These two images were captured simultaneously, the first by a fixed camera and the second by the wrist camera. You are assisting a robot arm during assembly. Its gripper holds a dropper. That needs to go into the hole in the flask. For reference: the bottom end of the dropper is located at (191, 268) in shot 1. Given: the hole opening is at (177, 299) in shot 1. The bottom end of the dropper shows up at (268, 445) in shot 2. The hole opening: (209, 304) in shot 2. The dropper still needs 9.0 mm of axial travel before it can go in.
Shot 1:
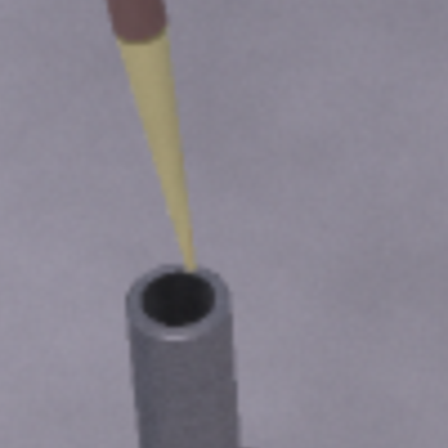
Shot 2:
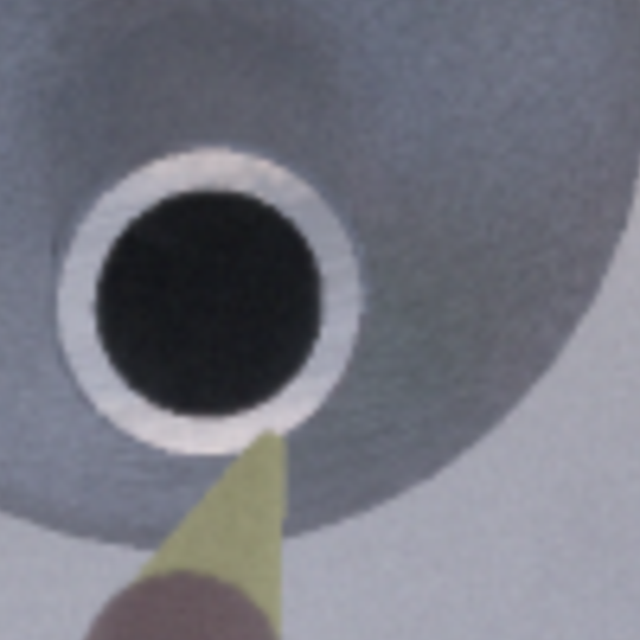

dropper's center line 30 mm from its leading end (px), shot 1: (151, 78)
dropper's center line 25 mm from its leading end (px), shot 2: (216, 581)
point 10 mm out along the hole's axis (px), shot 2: (213, 354)
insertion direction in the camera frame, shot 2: [0.06, -0.39, 0.92]
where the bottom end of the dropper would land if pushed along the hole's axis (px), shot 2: (262, 396)
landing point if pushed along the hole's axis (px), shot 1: (195, 320)

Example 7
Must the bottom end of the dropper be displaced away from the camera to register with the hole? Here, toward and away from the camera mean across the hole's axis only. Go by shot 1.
yes

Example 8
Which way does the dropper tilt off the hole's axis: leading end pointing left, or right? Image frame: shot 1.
right

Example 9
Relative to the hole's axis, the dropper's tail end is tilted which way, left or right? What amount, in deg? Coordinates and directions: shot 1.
left, 5°

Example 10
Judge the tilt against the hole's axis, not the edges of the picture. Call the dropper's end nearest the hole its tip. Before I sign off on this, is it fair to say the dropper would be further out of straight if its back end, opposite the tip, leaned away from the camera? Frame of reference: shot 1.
Yes

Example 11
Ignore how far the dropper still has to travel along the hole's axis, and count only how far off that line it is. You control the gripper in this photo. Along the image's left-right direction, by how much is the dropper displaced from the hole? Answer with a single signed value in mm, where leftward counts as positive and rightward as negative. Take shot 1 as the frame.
-1.9 mm
